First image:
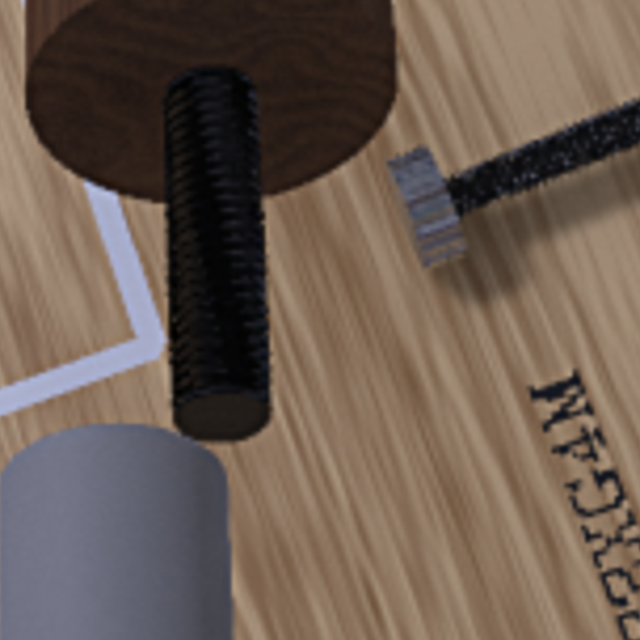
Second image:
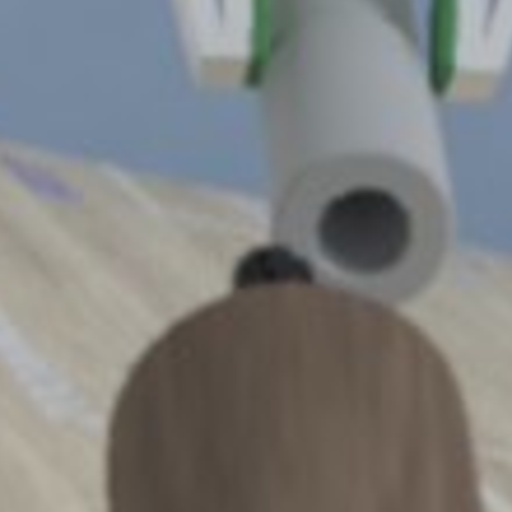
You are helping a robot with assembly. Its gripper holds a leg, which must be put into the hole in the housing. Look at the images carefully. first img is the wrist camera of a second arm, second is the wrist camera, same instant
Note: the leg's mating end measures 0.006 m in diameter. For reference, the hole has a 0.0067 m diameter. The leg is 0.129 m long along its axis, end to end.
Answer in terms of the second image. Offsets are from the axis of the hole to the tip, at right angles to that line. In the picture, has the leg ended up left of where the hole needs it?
Yes
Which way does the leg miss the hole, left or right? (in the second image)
left
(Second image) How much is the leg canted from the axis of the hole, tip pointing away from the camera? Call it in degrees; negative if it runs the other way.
0.0
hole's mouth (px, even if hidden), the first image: [112, 479]
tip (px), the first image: [222, 419]
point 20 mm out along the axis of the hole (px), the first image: [108, 187]
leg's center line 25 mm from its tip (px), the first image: [209, 70]
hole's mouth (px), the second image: [363, 234]
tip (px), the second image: [272, 280]
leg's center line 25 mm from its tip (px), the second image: [288, 463]
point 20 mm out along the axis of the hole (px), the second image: [383, 371]
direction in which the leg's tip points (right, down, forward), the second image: [0.01, -0.63, 0.78]
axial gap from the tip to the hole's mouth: 5.0 mm
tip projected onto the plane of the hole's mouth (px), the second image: [269, 248]
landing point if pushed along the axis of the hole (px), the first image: [224, 494]
